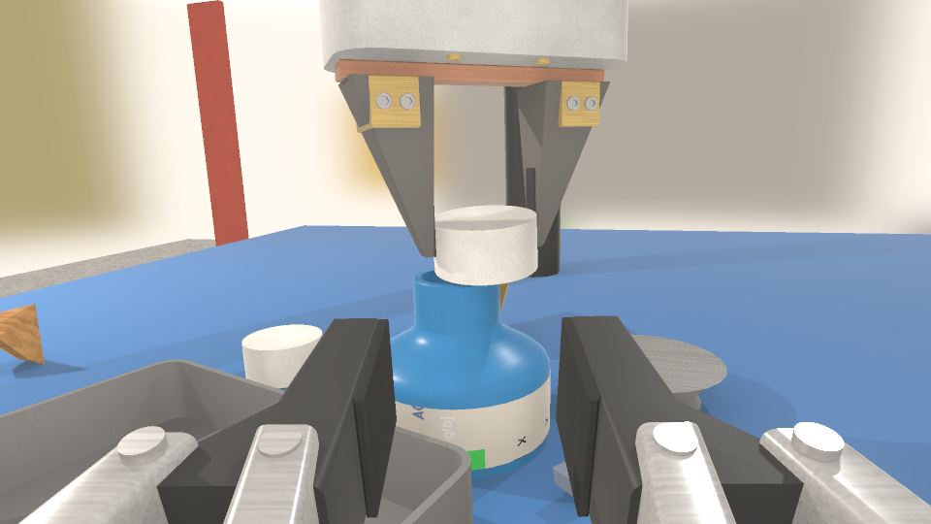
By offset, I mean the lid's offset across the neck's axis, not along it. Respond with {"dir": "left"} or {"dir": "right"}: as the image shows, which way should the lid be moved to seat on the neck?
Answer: {"dir": "left"}

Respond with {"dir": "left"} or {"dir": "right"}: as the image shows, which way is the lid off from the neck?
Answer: {"dir": "right"}

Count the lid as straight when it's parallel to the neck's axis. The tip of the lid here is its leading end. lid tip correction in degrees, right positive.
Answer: -2

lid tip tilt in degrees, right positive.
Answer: 2

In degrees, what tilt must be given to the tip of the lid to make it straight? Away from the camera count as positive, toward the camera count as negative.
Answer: -7°

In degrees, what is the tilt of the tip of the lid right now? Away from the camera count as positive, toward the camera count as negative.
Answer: +7°
